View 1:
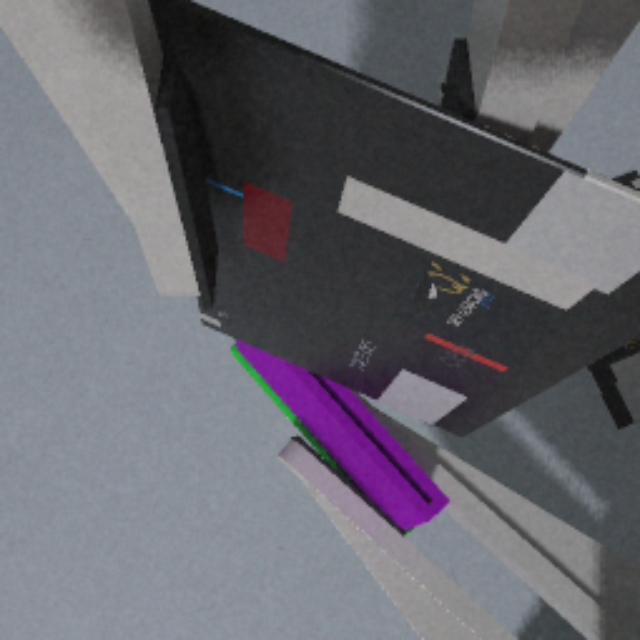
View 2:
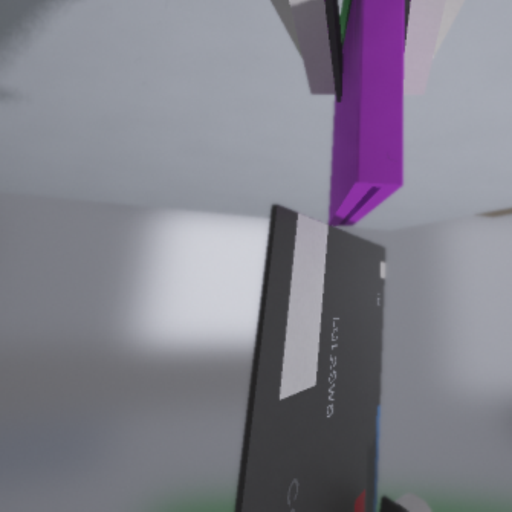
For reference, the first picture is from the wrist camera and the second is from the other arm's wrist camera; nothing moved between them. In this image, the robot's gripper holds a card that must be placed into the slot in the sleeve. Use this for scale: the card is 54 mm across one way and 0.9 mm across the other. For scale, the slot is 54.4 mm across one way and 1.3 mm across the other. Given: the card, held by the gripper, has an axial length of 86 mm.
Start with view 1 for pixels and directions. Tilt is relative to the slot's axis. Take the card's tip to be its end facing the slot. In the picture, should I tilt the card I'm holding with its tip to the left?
No
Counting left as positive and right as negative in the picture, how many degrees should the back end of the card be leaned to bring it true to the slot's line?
2.9°
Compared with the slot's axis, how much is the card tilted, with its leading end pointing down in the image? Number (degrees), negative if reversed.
-0.7
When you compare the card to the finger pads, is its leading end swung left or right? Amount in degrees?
left, 5.1°
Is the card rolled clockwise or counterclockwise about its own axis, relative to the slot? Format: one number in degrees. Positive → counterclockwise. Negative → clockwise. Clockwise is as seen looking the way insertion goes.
25.7
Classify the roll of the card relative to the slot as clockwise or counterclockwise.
counterclockwise
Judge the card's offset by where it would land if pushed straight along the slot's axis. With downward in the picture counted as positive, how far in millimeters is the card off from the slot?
-2.4 mm
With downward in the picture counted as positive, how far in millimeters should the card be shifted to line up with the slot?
+2.4 mm
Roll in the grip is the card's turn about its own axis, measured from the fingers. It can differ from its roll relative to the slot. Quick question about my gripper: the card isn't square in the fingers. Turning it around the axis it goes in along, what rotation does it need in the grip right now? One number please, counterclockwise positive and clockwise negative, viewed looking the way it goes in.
22.5°
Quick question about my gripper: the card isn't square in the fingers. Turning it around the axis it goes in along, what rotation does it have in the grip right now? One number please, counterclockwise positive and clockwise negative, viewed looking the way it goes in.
-22.5°
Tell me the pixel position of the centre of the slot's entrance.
[334, 395]
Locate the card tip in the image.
[332, 379]
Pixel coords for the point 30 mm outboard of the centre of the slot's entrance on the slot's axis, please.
[347, 350]
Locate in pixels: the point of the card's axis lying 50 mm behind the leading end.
[378, 283]
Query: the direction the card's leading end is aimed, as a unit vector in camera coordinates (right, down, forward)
[-0.09, 0.26, 0.96]
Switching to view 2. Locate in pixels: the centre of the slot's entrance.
[353, 212]
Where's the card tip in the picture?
[345, 231]
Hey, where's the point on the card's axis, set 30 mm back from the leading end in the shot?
[333, 418]
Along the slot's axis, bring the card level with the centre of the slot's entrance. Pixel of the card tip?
[345, 213]
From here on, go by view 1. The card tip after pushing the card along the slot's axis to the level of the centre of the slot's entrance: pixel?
[331, 383]
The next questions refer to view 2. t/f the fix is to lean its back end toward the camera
false
